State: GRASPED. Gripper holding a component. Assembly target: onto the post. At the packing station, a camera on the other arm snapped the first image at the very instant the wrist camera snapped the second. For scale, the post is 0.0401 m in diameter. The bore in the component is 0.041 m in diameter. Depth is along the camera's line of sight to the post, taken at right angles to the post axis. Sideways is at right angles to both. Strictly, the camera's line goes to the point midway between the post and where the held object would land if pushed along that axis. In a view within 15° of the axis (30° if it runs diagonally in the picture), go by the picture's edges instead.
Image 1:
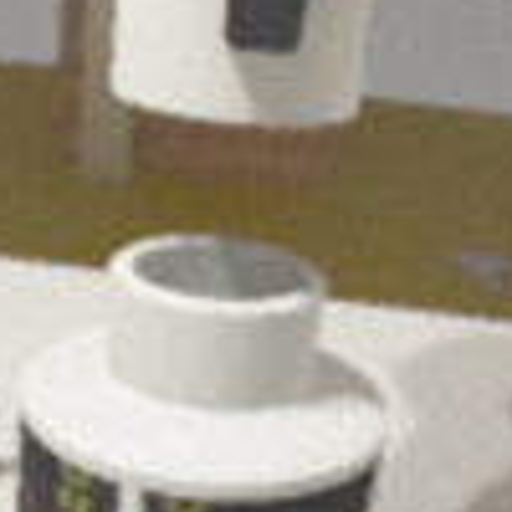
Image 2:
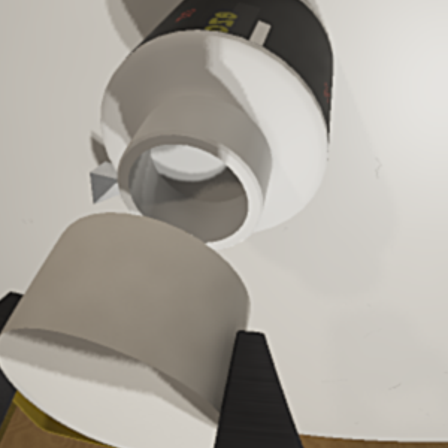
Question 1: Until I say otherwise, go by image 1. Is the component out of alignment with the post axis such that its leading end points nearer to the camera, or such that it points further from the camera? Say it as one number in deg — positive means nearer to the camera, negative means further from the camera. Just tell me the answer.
0

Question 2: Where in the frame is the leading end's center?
(234, 97)

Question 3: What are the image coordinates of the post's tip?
(219, 270)

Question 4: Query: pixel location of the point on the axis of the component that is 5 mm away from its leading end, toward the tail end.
(237, 70)

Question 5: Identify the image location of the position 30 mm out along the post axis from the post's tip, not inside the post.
(233, 110)

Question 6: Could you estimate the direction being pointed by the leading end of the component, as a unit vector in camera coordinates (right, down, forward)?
[-0.05, 0.95, 0.32]

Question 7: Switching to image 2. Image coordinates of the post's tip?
(186, 197)

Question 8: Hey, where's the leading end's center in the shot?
(150, 289)

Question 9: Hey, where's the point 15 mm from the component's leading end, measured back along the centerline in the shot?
(129, 343)

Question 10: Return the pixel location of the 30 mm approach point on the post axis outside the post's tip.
(152, 281)

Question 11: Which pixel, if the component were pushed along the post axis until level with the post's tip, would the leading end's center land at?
(187, 197)

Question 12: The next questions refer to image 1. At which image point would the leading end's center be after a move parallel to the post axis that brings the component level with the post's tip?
(219, 270)

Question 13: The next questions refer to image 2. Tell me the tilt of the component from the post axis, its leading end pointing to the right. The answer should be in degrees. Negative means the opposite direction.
0

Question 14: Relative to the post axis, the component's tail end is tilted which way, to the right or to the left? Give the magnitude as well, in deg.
0°
